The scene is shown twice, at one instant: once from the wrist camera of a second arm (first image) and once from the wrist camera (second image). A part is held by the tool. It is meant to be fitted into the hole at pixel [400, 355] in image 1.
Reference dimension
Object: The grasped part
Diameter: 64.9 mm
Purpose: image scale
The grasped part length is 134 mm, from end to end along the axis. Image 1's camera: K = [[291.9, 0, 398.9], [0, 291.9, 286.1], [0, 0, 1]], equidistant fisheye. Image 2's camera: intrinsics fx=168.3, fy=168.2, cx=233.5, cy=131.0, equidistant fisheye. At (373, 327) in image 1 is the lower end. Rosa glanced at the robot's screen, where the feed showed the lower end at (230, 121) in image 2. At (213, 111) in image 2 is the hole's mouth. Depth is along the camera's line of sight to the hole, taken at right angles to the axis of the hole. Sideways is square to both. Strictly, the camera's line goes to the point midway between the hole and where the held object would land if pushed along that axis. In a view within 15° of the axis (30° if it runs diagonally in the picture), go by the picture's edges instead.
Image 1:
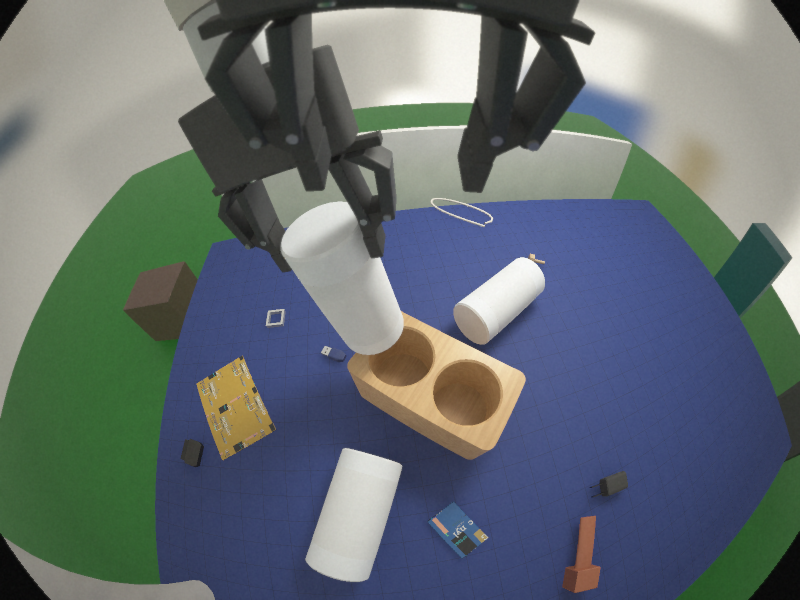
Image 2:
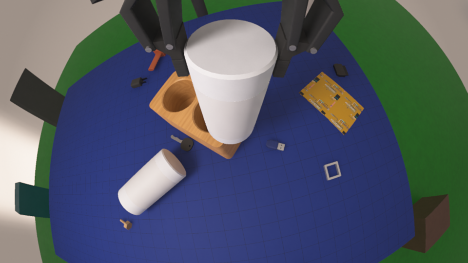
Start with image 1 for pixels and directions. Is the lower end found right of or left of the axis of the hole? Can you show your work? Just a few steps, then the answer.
Lower end at (373, 327), hole at (400, 355)
Gap along the axis ≈ 12.5 mm
Pushed straight in, it lands at (374, 333)
Its miss has a component of 22.2 px left
Scale that way ≈ 0.96 px/mm
Offset = 22.2 / 0.96 = 23.1 mm
Answer: Left
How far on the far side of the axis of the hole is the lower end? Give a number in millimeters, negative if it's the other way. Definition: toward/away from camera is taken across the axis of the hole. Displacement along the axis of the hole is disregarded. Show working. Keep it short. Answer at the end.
Image 1: lower end at (373, 327), hole at (400, 355)
Image 2: lower end at (230, 121), hole at (213, 111)
Let g be the gap along the axis, d the offset away from image 1's camera, and s the offset to the right in image 1
s ≈ -23.1 mm
In image 1 it looks 30.5 mm out along the axis: 0.44 g + 0.89 d + 0.08 s = 30.5
In image 2 it looks -23.7 mm out along the axis: 0.53 g - 0.81 d + 0.27 s = -23.7
Solving: g = 12.9 mm, d = 30.0 mm
Answer: 30.0
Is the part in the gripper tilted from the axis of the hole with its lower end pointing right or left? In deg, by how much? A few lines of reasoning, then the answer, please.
Lower end at (373, 327)
50 mm back along its center line: (357, 298)
If it were straight, that would be at (367, 298)
The difference has a component of 10.0 px left
At about 1.11 px/mm, that's 10.0 / 1.11 = 9.0 mm
Its top leans asin(9.0 / 50) = 10° that way, so its lower end points right
Answer: Right, 10 degrees
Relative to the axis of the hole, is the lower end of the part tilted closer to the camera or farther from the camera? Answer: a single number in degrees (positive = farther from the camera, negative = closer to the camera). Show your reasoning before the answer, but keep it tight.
Lower end at (373, 327)
50 mm back along its center line: (357, 298)
If it were straight, that would be at (367, 298)
The difference has a component of 1.6 px farther from the camera
At about 0.88 px/mm, that's 1.6 / 0.88 = 1.8 mm
Its top leans asin(1.8 / 50) = 2° that way, so its lower end points closer to the camera
Answer: -2
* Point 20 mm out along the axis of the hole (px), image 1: (399, 345)
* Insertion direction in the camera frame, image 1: [0.04, 0.64, 0.77]
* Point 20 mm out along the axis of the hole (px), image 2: (209, 104)
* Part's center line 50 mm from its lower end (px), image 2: (230, 102)
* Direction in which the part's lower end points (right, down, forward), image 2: [-0.02, 0.35, 0.94]
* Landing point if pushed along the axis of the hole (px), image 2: (232, 125)
